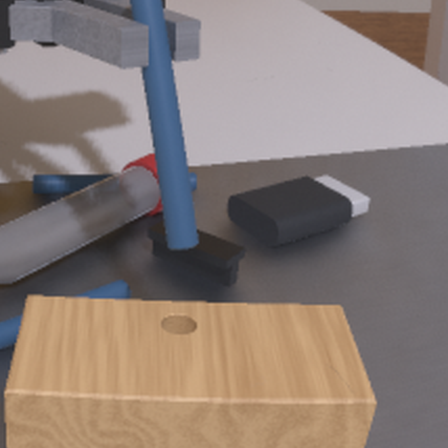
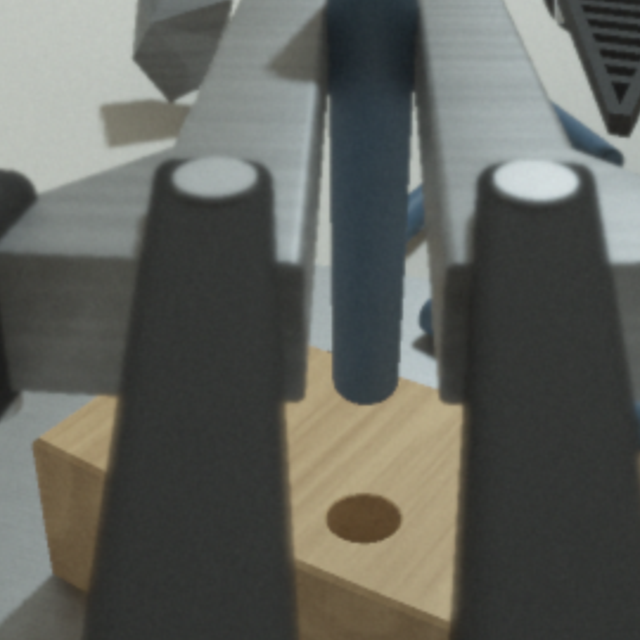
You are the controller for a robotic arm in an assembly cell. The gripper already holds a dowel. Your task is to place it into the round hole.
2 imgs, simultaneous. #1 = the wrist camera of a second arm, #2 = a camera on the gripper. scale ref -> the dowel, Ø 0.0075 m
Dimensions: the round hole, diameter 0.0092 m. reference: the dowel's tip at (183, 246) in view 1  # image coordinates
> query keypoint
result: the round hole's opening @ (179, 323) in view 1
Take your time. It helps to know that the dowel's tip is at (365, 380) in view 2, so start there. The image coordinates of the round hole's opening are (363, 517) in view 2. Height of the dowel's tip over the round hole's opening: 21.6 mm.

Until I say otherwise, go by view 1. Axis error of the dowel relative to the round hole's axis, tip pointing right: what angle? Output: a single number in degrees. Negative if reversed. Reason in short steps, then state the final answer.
Tip at (183, 246)
50 mm back along its center line: (152, 39)
If it were straight, that would be at (195, 43)
The difference has a component of 45.4 px left
At about 4.37 px/mm, that's 45.4 / 4.37 = 10.4 mm
Its tail end leans asin(10.4 / 50) = 12° that way, so its tip points right
Answer: +12

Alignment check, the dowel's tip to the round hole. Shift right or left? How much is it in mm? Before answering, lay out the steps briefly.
Tip at (183, 246), round hole at (179, 323)
Gap along the axis ≈ 21.6 mm
Pushed straight in, it lands at (177, 321)
Its miss has a component of 2.0 px left
Scale that way ≈ 3.92 px/mm
Offset = 2.0 / 3.92 = 0.5 mm
Answer: right, 0.5 mm

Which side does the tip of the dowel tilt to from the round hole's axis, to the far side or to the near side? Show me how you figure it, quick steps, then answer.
If it were straight, the dowel would be seen about 62° from end-on
It's seen about 79° from end-on
Its tail end leans 79 - 62 = 17° to the far side, so its tip points to the near side
Answer: near side

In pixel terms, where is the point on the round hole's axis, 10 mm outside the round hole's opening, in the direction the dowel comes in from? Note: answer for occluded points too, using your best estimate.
(182, 290)

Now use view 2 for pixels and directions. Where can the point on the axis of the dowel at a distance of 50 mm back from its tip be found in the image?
(371, 47)

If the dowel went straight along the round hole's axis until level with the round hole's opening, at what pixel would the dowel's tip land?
(362, 522)
